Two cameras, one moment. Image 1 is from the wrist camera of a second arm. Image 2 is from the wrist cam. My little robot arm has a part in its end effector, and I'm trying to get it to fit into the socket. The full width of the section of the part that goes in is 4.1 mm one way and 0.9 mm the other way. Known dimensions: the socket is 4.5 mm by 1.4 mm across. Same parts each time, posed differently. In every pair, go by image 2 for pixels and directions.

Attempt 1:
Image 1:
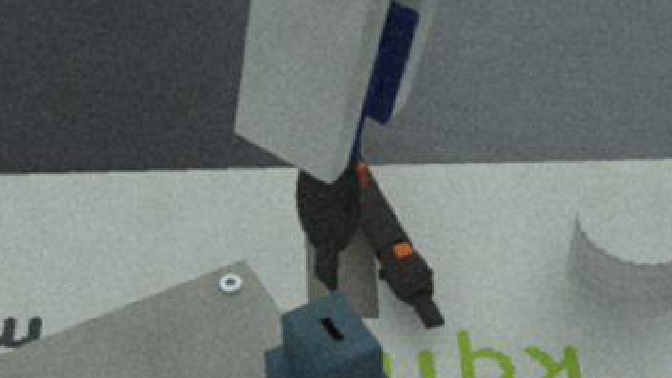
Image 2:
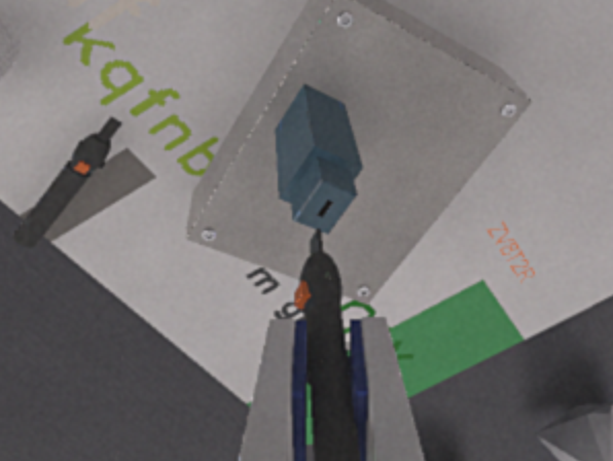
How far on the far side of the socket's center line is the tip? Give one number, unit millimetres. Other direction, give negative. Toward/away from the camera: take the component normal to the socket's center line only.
2.2
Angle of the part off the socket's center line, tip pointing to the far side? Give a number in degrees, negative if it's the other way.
1
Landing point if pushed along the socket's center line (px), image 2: (312, 218)

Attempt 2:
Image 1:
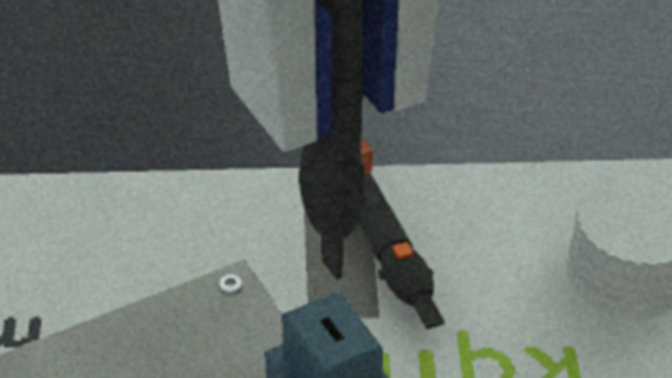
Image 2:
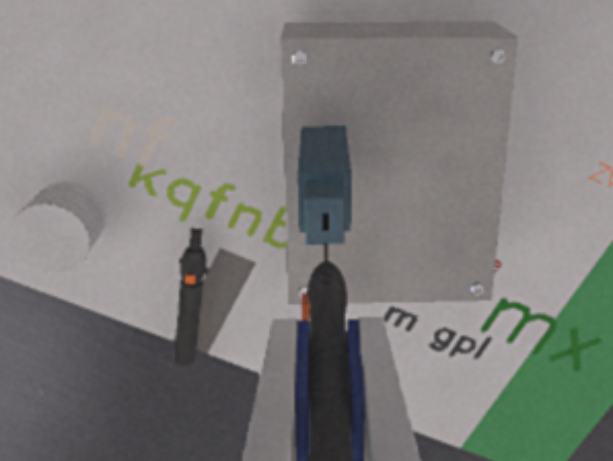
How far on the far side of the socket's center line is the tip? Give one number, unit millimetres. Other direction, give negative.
0.0
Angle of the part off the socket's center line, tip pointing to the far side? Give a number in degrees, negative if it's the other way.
0
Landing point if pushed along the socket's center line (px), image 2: (325, 222)

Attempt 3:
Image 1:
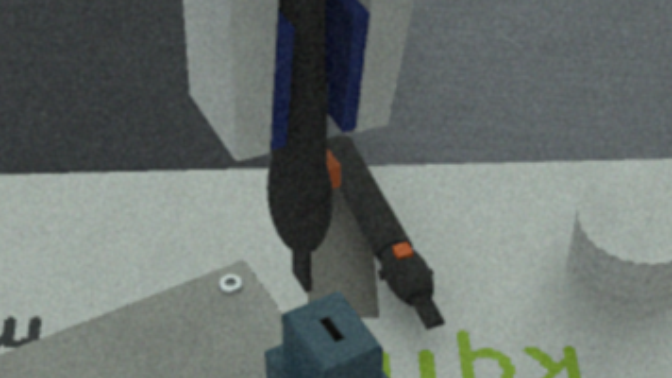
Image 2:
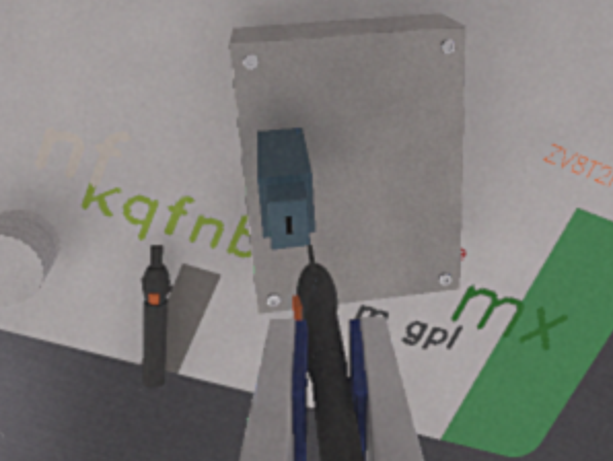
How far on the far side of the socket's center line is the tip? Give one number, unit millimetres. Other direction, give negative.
1.2
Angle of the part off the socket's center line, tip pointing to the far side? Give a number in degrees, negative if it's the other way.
0
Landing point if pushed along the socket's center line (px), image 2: (306, 227)
